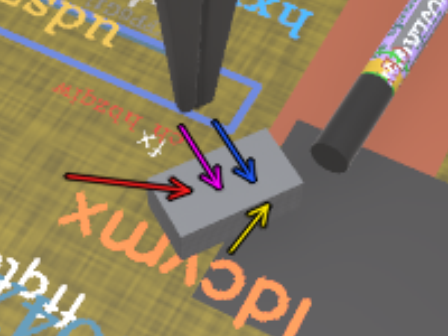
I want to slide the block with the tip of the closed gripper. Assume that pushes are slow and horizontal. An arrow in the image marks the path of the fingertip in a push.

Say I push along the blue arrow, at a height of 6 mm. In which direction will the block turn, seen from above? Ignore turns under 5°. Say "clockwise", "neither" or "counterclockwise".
clockwise
